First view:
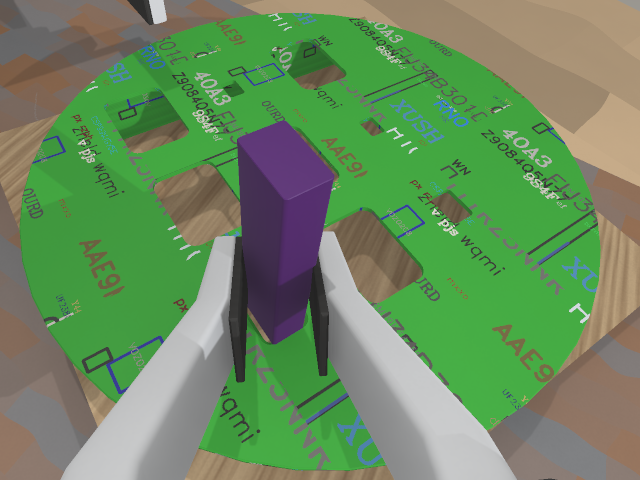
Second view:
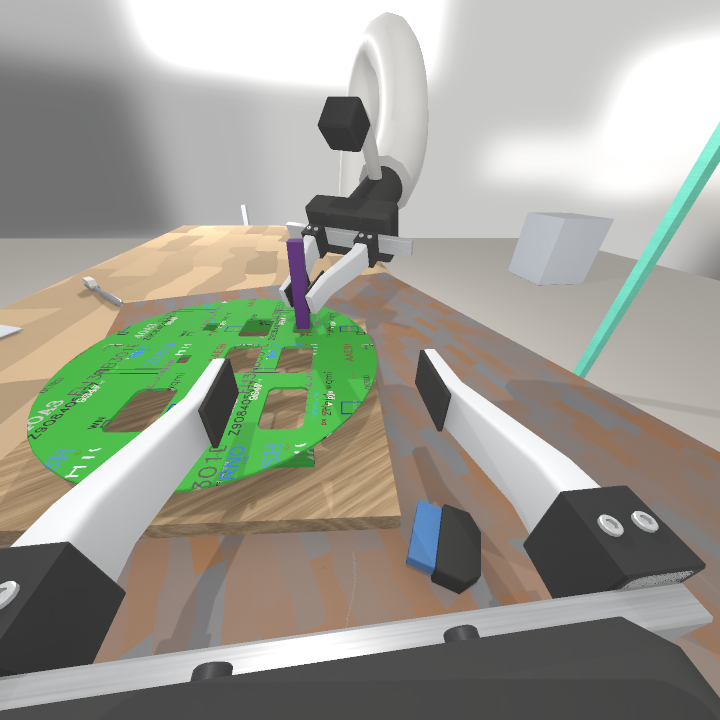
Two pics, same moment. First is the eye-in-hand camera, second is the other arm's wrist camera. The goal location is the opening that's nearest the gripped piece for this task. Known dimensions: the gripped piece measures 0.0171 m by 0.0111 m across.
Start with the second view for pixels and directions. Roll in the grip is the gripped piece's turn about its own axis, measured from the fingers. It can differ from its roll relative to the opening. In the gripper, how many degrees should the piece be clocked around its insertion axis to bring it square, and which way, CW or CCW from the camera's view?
30° CW
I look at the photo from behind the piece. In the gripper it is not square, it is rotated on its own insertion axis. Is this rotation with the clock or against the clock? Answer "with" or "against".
against
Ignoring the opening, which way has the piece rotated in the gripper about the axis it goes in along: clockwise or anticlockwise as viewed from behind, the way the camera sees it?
anticlockwise
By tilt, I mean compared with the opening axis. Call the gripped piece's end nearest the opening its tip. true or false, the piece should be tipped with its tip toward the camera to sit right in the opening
false
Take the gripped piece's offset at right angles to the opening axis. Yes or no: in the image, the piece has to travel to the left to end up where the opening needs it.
Yes
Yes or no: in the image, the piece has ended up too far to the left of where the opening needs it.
No
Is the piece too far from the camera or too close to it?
Too far from the camera, by 3 mm.
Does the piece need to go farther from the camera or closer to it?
Closer to the camera, by 3 mm.
